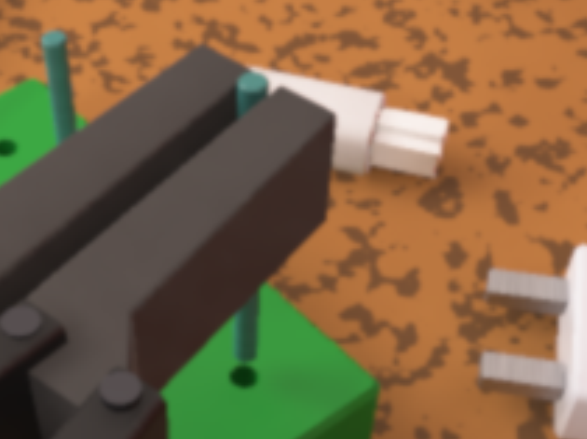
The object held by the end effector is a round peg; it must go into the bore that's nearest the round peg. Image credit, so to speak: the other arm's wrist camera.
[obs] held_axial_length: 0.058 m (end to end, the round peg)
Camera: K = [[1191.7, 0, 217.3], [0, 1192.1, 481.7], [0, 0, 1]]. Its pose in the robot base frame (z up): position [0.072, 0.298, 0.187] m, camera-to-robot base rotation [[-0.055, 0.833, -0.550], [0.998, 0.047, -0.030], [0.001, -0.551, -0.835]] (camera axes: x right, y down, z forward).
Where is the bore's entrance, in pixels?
(244, 376)
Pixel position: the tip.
(245, 354)
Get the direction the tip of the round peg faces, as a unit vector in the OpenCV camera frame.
[0.00, 0.55, 0.83]
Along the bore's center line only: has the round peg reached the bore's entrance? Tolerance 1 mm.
no
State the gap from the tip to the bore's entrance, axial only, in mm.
5.9 mm
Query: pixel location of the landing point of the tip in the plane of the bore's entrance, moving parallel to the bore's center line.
(244, 375)
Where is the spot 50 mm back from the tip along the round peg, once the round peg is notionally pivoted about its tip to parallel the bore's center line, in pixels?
(252, 125)
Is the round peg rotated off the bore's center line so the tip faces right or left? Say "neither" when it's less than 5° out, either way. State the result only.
neither
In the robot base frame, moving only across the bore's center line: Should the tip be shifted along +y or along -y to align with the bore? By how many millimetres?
-y, 0.1 mm
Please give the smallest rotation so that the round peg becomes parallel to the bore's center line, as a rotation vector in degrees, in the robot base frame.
[0, 0, 0]
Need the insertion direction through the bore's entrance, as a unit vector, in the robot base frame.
[0.00, 0.00, -1.00]
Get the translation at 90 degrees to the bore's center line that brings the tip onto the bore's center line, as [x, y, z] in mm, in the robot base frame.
[0.1, -0.1, 0.0]
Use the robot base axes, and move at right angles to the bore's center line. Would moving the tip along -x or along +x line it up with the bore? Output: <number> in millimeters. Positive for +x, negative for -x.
0.1
